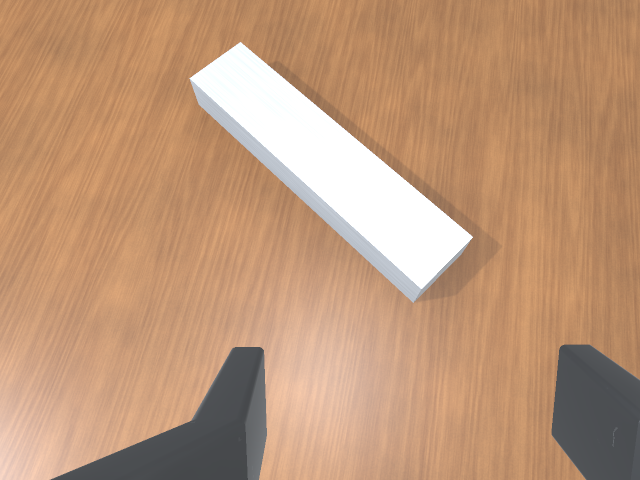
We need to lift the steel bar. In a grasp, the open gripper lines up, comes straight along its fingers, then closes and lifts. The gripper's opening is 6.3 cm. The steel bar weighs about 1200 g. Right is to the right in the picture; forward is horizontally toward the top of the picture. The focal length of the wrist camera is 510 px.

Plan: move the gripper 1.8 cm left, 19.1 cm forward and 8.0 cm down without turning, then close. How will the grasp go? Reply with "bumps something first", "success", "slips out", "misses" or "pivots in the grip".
misses
